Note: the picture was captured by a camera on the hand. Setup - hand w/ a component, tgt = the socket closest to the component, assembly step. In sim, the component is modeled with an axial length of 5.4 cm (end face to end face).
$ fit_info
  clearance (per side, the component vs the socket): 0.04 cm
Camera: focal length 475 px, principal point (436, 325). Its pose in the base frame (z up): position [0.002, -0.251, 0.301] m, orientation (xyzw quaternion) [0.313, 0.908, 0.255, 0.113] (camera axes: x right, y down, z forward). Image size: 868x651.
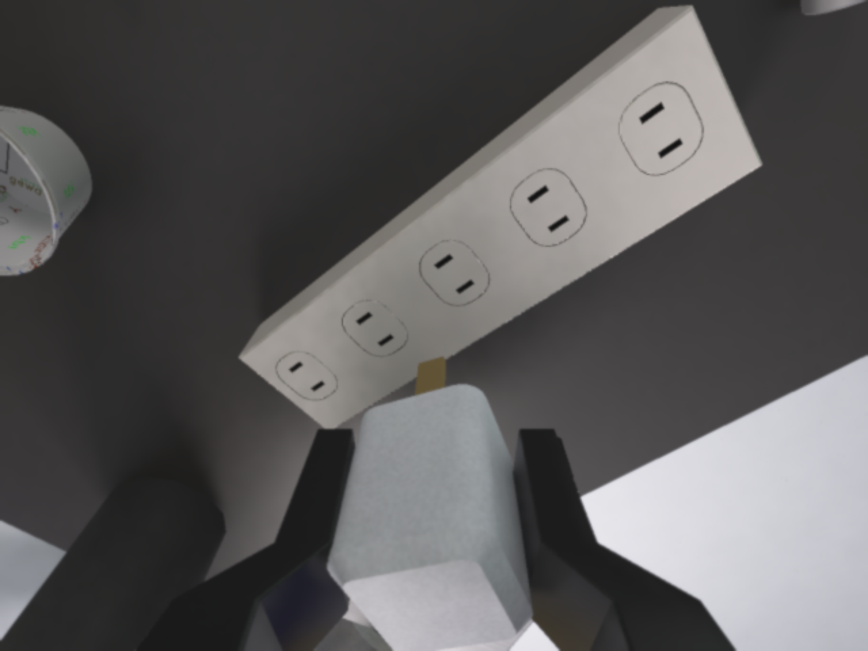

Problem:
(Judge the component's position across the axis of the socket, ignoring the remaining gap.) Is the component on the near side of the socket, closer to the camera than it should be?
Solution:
Yes
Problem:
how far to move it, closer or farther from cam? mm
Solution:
farther, 3.5 mm
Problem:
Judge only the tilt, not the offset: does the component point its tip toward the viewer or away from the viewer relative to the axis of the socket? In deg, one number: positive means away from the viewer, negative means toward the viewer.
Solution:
1
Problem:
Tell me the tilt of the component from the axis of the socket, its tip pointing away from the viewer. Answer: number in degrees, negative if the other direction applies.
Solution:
1
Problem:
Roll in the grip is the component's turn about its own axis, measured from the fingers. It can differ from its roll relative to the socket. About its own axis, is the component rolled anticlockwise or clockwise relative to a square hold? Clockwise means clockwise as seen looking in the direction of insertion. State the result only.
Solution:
anticlockwise
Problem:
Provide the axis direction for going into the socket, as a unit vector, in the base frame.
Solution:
[0.00, 0.00, -1.00]
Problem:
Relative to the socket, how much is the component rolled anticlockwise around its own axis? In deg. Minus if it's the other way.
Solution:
-18
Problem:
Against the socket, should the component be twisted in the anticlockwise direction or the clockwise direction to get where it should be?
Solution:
anticlockwise
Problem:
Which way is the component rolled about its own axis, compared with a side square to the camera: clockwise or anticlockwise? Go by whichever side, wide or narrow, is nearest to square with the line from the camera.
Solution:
anticlockwise
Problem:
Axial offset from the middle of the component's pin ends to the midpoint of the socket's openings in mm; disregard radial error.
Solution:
65.8 mm
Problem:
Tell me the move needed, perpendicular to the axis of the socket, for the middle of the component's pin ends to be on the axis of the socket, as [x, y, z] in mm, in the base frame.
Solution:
[0.4, 4.3, 0.0]
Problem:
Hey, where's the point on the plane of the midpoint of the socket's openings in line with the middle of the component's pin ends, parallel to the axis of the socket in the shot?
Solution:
(448, 265)
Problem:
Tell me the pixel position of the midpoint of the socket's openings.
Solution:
(454, 274)
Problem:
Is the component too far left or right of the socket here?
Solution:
left
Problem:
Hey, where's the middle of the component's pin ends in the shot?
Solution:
(441, 381)
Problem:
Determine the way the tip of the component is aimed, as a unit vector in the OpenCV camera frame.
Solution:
[0.03, -0.52, 0.85]
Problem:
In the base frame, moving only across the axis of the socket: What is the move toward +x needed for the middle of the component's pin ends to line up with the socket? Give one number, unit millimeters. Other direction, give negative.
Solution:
0.4
